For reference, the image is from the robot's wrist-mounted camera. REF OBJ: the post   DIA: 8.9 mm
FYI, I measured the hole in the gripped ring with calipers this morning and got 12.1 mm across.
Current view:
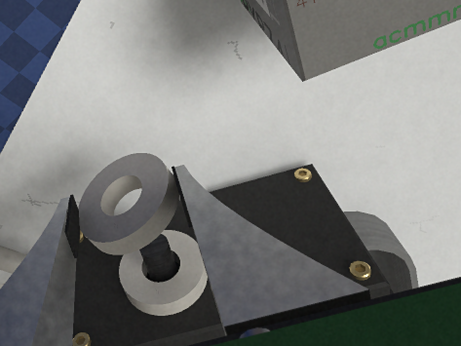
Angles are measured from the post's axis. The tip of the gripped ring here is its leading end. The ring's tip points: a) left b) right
b

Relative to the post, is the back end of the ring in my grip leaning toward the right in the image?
No

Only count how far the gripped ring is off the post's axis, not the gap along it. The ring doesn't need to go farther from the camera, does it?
Yes, it does.

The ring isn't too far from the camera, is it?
No, it isn't.

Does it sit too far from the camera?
No.
